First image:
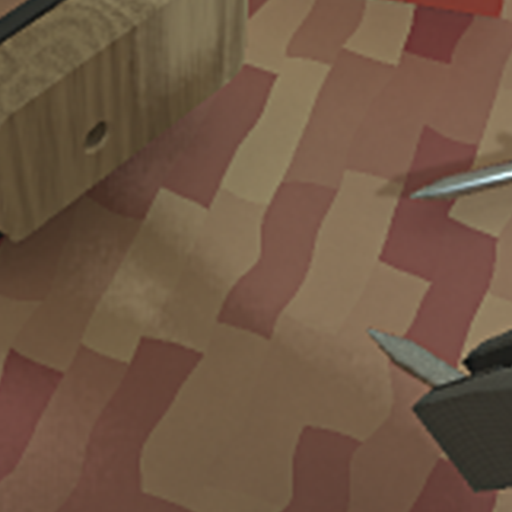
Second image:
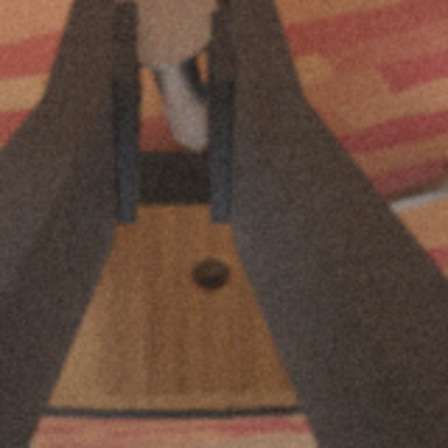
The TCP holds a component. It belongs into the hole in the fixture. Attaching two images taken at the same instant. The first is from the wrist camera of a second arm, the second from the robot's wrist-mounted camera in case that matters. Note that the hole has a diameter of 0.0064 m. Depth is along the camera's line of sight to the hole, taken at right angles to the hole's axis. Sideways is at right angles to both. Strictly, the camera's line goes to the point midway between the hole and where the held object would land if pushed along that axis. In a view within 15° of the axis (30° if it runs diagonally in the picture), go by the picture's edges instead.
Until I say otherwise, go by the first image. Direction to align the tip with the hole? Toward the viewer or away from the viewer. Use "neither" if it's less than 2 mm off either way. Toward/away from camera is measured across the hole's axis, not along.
away

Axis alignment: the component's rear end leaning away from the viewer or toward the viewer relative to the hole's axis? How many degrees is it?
away, 0.7°

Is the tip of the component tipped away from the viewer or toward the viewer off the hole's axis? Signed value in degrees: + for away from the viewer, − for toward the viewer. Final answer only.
-0.7

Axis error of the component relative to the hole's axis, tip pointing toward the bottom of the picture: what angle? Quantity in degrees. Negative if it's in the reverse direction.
4.9

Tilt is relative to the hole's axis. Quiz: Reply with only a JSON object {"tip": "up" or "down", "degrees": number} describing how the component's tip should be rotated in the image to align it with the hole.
{"tip": "up", "degrees": 4.9}
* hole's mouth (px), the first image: x=98, y=136
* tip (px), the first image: x=367, y=329
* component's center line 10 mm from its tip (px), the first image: x=413, y=359
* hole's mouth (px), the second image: x=211, y=272
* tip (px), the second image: x=198, y=149
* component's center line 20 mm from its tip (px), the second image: x=180, y=86
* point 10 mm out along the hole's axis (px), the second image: x=210, y=255
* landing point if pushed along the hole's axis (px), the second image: x=206, y=294
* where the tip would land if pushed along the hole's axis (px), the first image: x=100, y=119

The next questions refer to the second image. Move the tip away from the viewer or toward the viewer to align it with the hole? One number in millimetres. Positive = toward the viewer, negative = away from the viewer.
-4.4

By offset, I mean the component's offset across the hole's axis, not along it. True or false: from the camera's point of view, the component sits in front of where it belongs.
True
